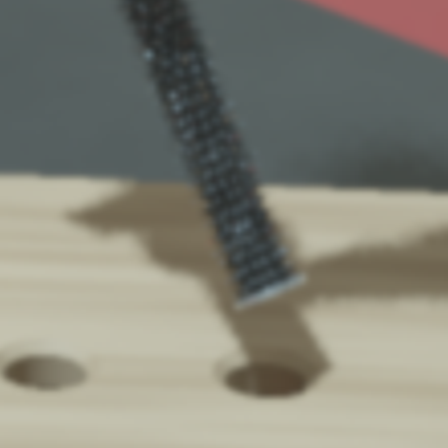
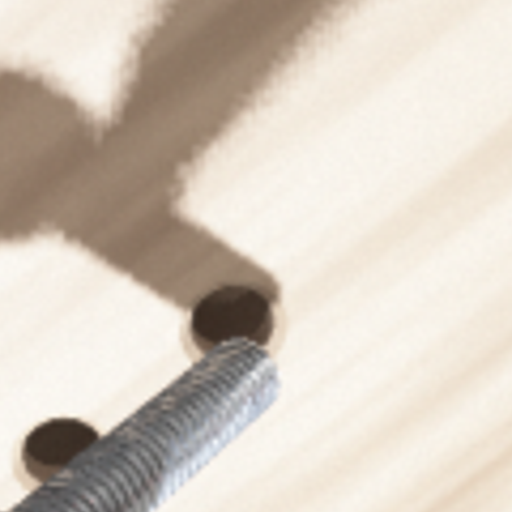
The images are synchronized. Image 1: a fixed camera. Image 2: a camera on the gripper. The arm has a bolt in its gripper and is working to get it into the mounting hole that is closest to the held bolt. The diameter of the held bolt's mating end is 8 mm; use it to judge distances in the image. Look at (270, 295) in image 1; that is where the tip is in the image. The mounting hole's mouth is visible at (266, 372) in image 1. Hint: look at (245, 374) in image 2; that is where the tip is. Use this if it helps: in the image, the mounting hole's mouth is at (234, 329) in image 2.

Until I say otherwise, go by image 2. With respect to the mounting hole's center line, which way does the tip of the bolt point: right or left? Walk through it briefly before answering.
Tip at (245, 374)
20 mm back along its center line: (142, 462)
If it were straight, that would be at (277, 485)
The difference has a component of 124.6 px left
At about 11.58 px/mm, that's 124.6 / 11.58 = 10.8 mm
Its back end leans asin(10.8 / 20) = 33° that way, so its tip points right
Answer: Right

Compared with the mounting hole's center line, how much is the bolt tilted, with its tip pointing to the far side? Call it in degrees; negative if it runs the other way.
13

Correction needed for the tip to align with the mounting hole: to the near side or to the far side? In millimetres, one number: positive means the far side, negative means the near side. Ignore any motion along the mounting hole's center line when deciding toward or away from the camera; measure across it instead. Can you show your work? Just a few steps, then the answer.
Image 2: tip at (245, 374), mounting hole at (234, 329)
Image 1: tip at (270, 295), mounting hole at (266, 372)
Let g be the gap along the axis, d the offset away from image 2's camera, and s the offset to the right in image 2
s ≈ -0.1 mm
In image 2 it looks 4.5 mm out along the axis: 0.48 g + 0.88 d = 4.5
In image 1 it looks 7.8 mm out along the axis: 0.88 g - 0.45 d - 0.17 s = 7.8
Solving: g = 9.0 mm, d = 0.2 mm
Answer: -0.2
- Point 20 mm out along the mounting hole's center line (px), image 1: (280, 195)
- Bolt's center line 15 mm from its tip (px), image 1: (214, 155)
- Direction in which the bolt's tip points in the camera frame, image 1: [0.38, 0.92, 0.14]
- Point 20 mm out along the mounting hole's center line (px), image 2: (262, 430)
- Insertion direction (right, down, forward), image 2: [-0.01, -0.33, 0.94]
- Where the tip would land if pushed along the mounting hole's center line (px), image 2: (233, 332)
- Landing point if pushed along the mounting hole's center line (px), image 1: (264, 373)
